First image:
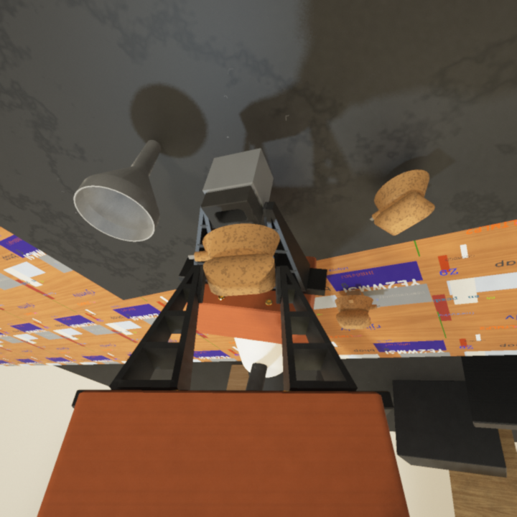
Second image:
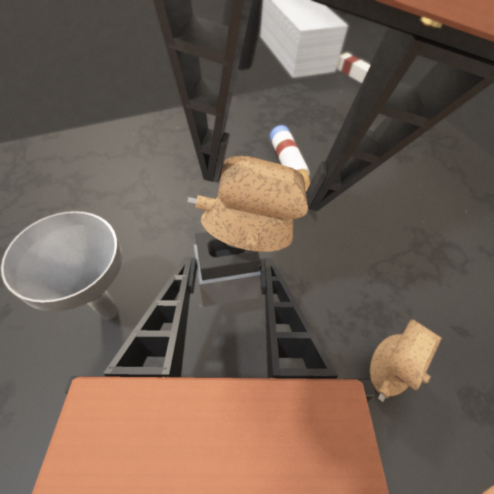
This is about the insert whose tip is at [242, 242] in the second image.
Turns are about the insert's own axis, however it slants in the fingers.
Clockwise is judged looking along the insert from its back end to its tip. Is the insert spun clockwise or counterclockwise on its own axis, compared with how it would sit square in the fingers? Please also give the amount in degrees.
6 degrees counterclockwise
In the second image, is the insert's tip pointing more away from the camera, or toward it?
Away
